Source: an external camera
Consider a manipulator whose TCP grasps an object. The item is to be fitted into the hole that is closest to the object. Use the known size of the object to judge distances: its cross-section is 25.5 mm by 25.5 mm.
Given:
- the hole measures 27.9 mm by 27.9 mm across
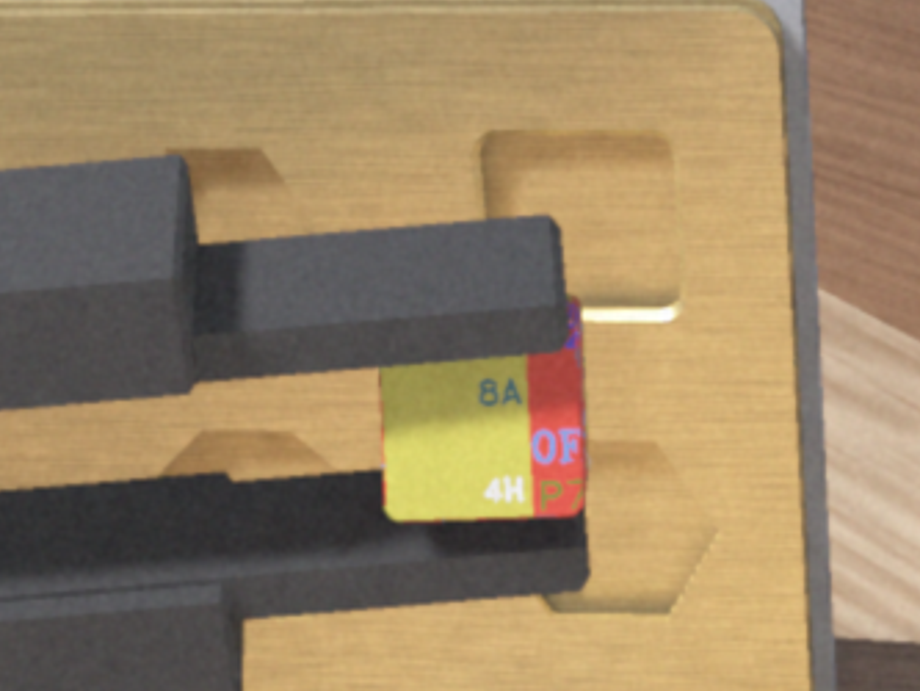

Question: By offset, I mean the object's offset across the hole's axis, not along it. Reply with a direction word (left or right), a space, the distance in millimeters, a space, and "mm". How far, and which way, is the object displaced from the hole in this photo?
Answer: left 3.8 mm
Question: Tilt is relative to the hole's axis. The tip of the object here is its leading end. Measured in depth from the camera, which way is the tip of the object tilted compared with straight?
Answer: Away from the camera
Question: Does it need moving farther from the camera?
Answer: Yes.
